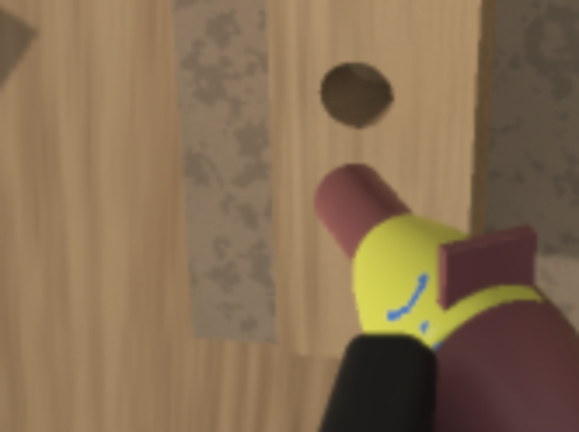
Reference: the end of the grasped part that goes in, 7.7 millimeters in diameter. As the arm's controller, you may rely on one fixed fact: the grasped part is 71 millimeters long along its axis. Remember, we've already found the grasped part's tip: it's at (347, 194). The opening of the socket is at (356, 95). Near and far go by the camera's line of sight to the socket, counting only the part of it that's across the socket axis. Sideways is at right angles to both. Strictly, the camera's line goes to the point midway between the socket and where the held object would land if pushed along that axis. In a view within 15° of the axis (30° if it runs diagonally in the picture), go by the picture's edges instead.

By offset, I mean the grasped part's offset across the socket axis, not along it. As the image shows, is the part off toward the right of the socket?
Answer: Yes
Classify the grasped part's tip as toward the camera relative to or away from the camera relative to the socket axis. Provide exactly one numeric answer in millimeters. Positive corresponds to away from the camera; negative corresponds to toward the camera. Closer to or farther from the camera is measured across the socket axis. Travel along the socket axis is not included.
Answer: 7.2
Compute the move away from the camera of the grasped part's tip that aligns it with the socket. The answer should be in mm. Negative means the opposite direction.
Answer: -7.2
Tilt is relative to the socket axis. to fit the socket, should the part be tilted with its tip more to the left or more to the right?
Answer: right
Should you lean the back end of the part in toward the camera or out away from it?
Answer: away
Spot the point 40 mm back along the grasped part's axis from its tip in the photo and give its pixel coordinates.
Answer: (522, 411)
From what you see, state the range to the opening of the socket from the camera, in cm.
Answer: 12.5 cm
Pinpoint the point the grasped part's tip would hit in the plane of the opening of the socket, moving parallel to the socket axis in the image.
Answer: (363, 158)
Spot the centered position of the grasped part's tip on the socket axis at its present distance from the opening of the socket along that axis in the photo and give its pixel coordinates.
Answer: (340, 128)
